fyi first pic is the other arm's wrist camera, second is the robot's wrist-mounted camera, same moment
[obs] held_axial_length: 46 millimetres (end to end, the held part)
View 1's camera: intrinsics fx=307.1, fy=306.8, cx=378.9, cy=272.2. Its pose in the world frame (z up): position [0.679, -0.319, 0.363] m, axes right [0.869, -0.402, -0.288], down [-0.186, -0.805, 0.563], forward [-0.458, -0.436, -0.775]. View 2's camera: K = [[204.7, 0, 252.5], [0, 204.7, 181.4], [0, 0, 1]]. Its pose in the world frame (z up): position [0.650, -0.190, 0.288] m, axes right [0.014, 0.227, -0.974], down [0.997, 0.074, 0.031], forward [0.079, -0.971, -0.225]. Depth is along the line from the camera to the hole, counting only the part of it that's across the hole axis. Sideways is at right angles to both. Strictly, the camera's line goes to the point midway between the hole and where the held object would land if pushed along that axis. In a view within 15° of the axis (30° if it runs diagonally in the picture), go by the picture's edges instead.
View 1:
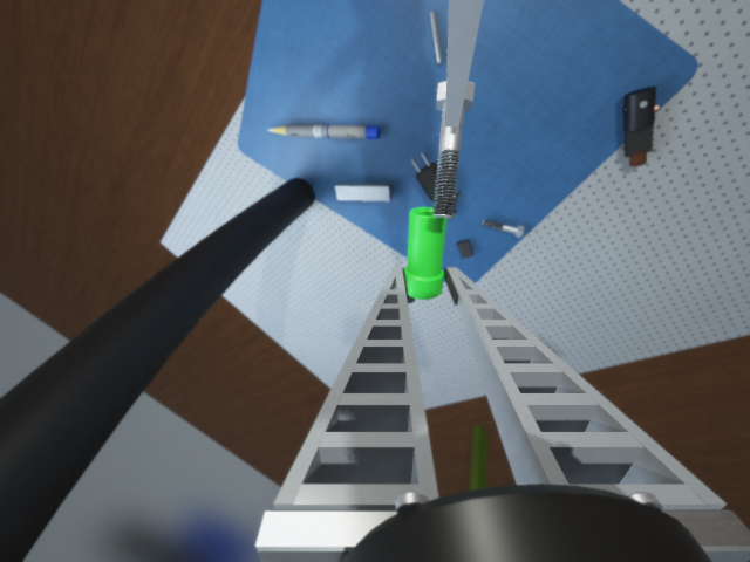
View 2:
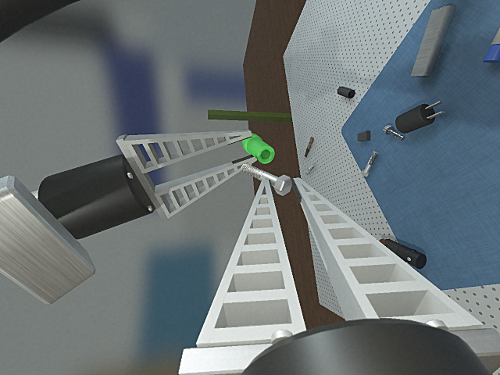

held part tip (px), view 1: (442, 217)
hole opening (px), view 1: (428, 211)
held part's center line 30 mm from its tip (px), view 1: (451, 134)
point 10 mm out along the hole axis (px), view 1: (430, 189)
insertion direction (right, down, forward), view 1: [-0.01, 0.89, 0.45]
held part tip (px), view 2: (244, 167)
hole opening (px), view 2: (266, 155)
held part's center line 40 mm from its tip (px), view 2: (280, 183)
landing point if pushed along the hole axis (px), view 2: (242, 165)
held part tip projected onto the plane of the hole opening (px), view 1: (441, 228)
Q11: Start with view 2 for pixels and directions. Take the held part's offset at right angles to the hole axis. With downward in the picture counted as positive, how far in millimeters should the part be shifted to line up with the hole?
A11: -20.9 mm
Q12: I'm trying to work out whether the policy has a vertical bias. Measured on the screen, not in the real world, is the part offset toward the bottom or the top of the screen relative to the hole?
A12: Bottom
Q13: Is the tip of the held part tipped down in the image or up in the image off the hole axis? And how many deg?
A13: down, 16°
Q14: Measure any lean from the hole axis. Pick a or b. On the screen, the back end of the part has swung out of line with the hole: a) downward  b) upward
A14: b
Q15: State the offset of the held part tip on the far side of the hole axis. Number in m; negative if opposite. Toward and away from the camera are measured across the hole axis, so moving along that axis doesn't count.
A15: -0.0102
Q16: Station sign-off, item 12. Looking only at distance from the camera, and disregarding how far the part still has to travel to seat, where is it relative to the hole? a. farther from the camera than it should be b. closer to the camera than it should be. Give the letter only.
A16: b
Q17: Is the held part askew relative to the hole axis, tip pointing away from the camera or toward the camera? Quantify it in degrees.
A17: toward, 15°
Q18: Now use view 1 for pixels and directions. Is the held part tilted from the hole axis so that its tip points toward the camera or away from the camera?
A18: toward
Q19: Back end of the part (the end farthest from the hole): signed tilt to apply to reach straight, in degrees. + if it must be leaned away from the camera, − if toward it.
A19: -22°
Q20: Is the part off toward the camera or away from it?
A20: toward
